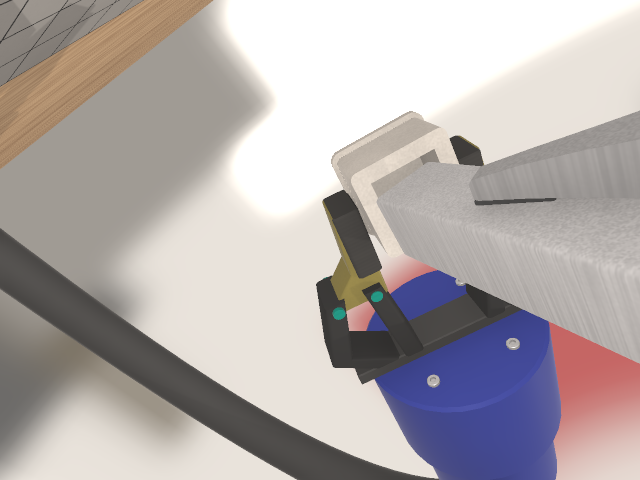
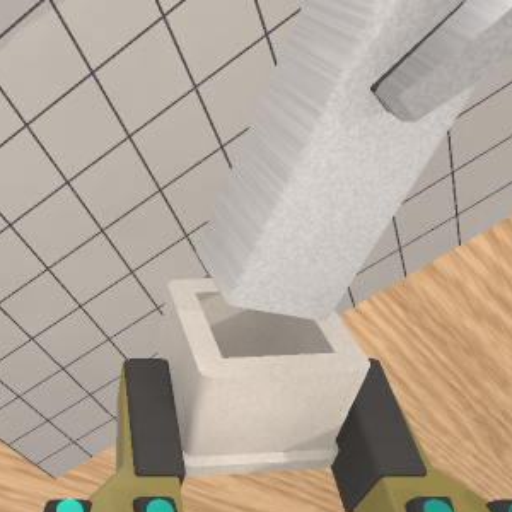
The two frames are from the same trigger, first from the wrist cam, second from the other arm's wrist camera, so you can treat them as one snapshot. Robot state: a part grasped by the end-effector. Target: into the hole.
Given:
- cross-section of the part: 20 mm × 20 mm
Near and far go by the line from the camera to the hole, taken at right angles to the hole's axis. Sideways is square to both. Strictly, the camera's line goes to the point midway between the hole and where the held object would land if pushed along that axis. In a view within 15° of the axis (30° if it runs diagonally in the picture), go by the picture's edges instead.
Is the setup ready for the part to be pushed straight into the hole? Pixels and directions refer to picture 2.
No. Tilt the part's tail end 12° left and 9° towards the camera, pivoting on its leading end. Shift the part 2.2 mm right and 1.1 mm away from the camera. Then slide it straight in.
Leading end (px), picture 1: (418, 209)
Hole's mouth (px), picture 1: (415, 195)
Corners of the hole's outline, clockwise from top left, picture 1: (370, 183), (434, 148), (458, 207), (398, 239)
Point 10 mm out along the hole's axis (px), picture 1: (428, 206)
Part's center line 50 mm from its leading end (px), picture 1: (567, 249)
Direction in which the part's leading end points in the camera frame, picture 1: [-0.34, -0.21, 0.92]
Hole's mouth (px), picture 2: (261, 320)
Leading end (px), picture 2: (258, 283)
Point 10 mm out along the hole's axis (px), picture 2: (274, 276)
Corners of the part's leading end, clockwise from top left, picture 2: (193, 248), (285, 265), (329, 322), (226, 305)
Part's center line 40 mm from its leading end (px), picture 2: (387, 39)
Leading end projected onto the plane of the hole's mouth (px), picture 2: (248, 321)
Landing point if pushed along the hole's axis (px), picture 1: (408, 200)

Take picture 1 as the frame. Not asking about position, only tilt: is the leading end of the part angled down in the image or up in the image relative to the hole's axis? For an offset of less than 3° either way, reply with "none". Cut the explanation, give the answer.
Down

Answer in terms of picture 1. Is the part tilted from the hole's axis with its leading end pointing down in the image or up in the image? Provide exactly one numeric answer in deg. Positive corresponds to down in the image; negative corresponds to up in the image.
9
